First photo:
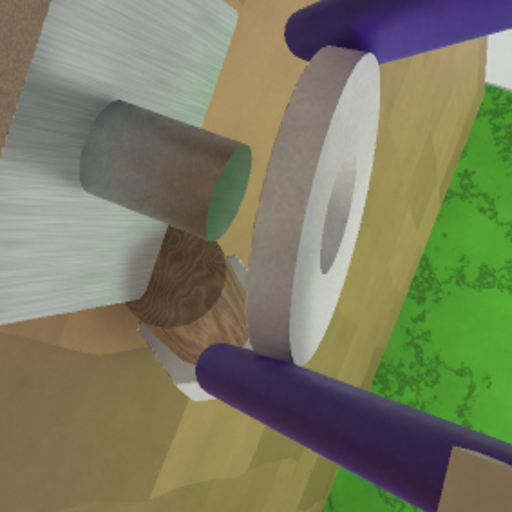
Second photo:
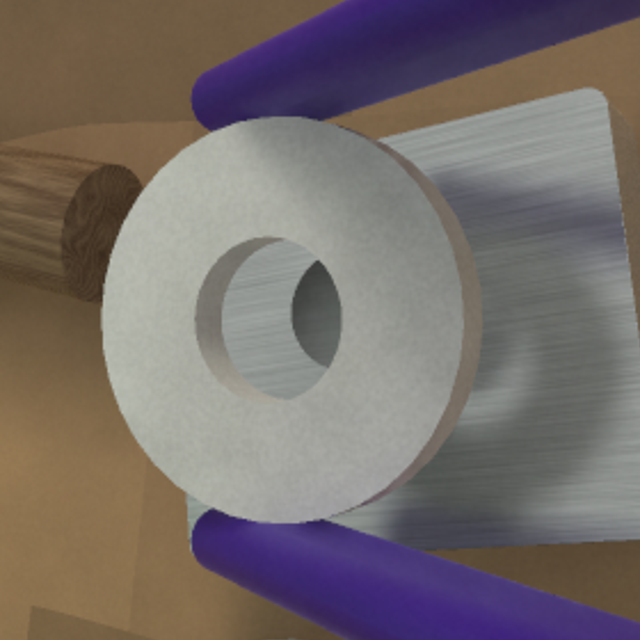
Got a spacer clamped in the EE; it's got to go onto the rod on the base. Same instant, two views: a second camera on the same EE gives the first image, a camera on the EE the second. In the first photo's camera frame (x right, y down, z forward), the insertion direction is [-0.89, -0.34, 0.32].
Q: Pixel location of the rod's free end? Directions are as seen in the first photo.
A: [229, 193]
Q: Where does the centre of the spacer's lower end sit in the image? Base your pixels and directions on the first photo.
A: [298, 201]
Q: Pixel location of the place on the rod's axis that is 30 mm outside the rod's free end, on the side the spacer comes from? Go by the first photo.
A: [386, 251]
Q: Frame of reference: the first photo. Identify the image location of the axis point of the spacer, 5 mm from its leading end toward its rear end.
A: [325, 208]
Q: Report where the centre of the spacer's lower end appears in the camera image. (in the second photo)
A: [290, 320]
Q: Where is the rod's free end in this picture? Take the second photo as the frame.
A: [346, 309]
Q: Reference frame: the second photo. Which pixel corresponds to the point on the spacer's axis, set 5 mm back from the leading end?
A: [274, 320]
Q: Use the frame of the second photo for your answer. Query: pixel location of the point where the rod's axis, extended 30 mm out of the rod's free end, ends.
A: [249, 279]
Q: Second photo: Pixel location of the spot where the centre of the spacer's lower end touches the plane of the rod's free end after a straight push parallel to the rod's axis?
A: [326, 329]
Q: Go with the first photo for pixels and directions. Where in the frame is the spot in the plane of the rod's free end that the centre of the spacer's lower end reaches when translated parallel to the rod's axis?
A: [240, 180]
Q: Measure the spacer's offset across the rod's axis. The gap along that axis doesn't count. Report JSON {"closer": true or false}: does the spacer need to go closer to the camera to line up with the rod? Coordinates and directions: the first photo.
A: {"closer": true}
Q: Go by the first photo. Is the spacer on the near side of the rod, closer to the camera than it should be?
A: No
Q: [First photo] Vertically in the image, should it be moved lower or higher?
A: Lower
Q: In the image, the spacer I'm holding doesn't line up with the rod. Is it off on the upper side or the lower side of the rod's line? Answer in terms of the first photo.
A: upper
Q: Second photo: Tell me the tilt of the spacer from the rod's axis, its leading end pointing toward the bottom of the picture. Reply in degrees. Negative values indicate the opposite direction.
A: -6.9
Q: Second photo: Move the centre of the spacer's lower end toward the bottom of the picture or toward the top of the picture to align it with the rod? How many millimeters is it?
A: 4 mm up
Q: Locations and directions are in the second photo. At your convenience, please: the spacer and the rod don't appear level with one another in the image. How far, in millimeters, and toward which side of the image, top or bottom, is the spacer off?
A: Toward the bottom, 4 mm
